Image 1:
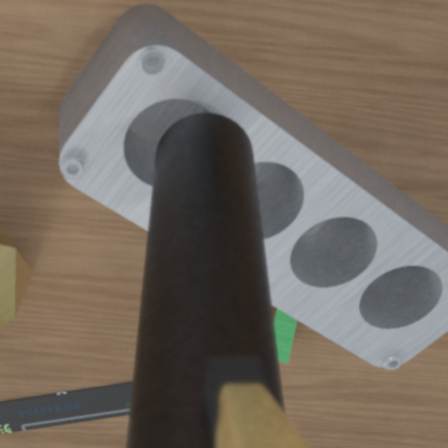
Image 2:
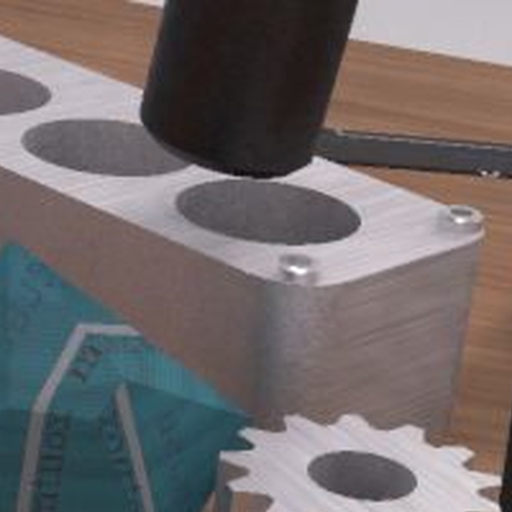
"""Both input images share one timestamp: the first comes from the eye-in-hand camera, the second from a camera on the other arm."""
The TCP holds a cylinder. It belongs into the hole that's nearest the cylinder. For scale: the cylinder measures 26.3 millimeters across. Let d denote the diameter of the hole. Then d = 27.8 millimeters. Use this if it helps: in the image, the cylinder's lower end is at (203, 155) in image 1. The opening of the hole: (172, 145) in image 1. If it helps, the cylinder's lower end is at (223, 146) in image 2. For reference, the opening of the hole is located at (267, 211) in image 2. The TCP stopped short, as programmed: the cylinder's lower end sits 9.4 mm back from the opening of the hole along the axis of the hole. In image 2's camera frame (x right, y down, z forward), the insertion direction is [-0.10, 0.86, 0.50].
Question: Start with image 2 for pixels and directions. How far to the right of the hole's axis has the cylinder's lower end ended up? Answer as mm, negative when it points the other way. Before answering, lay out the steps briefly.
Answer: Tip at (223, 146), hole at (267, 211)
Gap along the axis ≈ 9.4 mm
Pushed straight in, it lands at (216, 207)
Its miss has a component of 51.3 px left
Scale that way ≈ 6.76 px/mm
Offset = 51.3 / 6.76 = 7.6 mm
Answer: -7.6
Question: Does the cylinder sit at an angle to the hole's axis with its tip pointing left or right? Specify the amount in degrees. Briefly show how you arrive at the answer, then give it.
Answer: Tip at (223, 146)
20 mm back along its center line: (258, 13)
If it were straight, that would be at (239, 8)
The difference has a component of 19.7 px right
At about 7.1 px/mm, that's 19.7 / 7.1 = 2.8 mm
Its rear end leans asin(2.8 / 20) = 8° that way, so its tip points left
Answer: left, 8°
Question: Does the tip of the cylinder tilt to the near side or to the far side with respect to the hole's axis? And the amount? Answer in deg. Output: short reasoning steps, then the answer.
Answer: If it were straight, the cylinder would be seen about 72° from end-on
It's seen about 70° from end-on
Its rear end leans 72 - 70 = 2° to the near side, so its tip points to the far side
Answer: far side, 2°
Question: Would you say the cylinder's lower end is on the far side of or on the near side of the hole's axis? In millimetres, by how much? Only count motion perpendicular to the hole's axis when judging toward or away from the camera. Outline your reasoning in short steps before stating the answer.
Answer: Image 2: tip at (223, 146), hole at (267, 211)
Image 1: tip at (203, 155), hole at (172, 145)
Let g be the gap along the axis, d the offset away from image 2's camera, and s the offset to the right in image 2
s ≈ -7.6 mm
In image 2 it looks 8.5 mm out along the axis: 0.94 g + 0.33 d = 8.5
In image 1 it looks 4.7 mm out along the axis: 0.48 g + 0.86 d - 0.17 s = 4.7
Solving: g = 9.5 mm, d = -1.3 mm
Answer: near side, 1.3 mm
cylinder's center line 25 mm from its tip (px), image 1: (204, 202)
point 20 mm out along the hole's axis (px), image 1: (180, 182)
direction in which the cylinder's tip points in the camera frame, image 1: [0.10, -0.64, 0.76]
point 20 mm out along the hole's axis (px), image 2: (284, 78)
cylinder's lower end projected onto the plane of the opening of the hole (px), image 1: (199, 139)
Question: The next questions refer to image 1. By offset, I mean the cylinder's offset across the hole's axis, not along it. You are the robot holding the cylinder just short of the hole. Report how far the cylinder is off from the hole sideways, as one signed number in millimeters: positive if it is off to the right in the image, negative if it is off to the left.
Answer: +7.7 mm
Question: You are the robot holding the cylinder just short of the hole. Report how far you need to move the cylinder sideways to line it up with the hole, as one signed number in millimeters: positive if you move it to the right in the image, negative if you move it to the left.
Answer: -7.7 mm
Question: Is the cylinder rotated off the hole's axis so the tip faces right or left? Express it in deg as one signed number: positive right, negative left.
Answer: +7
